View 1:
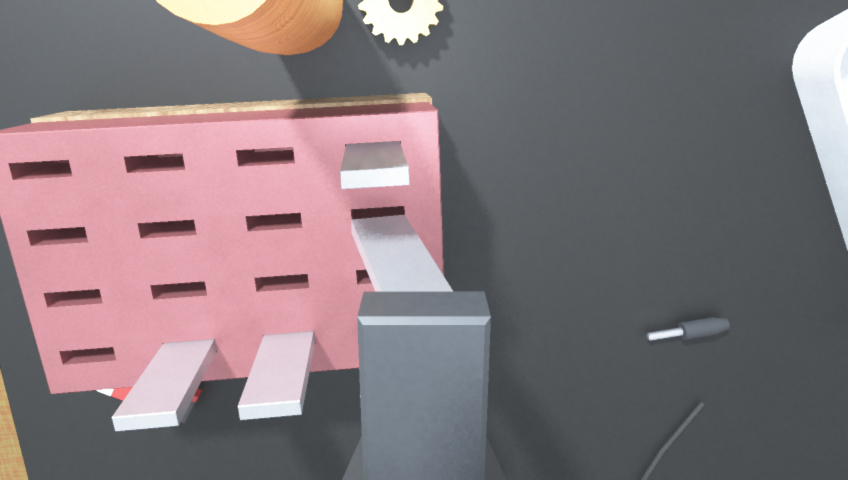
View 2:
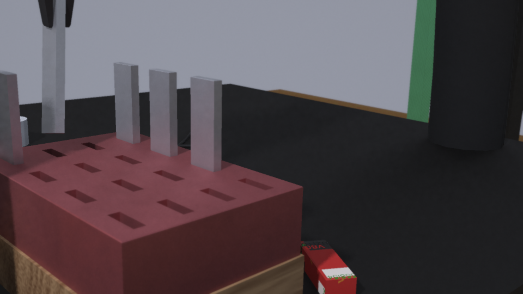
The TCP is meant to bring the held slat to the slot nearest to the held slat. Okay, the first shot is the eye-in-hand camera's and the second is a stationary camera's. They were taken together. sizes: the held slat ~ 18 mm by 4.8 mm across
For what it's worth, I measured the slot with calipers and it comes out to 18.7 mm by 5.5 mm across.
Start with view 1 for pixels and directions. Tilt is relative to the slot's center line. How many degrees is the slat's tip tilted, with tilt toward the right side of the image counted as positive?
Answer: -10.9°
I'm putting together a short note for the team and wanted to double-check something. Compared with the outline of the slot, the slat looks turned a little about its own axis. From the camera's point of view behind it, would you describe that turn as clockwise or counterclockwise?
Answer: Clockwise
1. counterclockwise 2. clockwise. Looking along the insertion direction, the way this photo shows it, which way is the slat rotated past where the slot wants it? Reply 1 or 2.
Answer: 2
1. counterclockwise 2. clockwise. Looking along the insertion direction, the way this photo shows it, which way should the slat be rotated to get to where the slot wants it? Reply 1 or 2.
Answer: 1
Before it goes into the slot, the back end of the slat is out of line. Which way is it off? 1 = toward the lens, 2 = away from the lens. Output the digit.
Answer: 2
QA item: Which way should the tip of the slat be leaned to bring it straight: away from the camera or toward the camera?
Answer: The tip should be leaned 9.2° away from the camera.
